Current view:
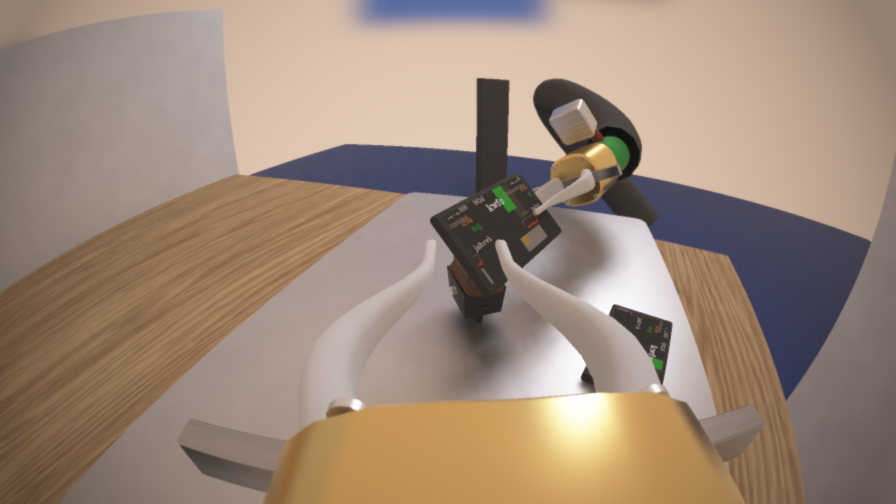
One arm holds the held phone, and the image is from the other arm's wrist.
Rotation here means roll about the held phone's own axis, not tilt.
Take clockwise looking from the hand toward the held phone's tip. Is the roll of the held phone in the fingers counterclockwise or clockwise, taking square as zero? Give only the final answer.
Clockwise
